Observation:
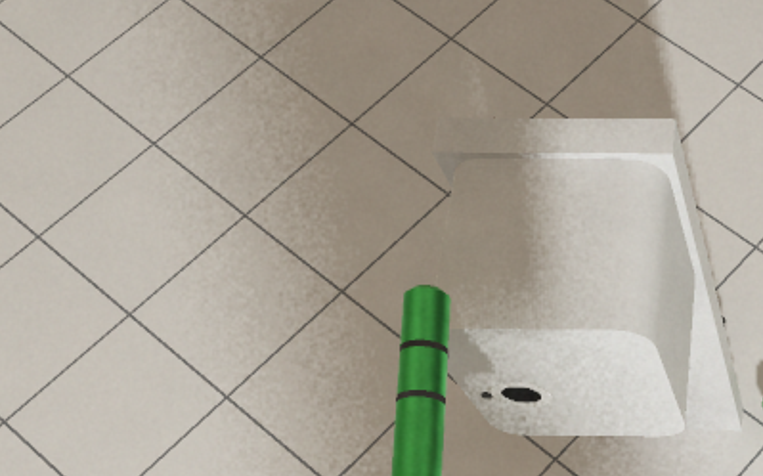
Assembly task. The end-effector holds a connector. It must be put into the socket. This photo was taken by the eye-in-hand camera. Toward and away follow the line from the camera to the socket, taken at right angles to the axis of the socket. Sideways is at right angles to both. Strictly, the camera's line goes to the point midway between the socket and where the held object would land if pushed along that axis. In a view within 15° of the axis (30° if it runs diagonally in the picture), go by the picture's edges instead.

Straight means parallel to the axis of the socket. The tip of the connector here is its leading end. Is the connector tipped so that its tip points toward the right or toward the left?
Its tip points toward the left.
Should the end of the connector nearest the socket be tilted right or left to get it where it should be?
right
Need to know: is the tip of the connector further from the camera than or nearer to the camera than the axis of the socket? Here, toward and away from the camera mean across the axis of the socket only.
Nearer
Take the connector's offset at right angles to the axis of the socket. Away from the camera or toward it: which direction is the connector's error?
Toward the camera.
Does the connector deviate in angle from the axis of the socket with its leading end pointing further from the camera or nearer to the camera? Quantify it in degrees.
Nearer, 1 degree
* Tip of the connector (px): [427, 292]
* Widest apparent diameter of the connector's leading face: 33 px
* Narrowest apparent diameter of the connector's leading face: 14 px
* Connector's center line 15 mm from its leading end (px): [421, 388]
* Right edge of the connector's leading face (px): [444, 293]
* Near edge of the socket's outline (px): [523, 387]
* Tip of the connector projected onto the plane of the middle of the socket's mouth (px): [431, 268]
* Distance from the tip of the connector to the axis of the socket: 43.8 mm
